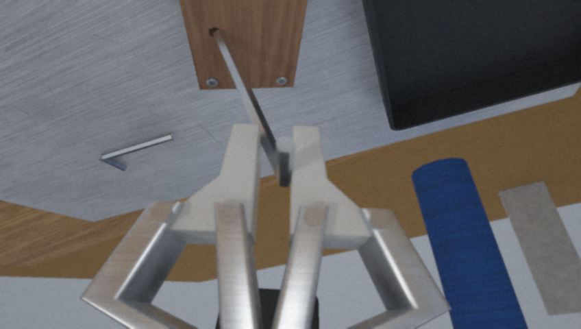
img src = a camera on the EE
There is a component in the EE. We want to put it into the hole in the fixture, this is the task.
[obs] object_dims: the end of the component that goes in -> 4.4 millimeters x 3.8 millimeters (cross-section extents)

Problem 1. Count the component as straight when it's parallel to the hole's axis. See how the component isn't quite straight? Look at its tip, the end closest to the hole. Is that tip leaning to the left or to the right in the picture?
Left
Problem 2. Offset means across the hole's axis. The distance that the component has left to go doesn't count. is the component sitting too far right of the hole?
yes
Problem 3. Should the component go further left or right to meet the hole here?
left
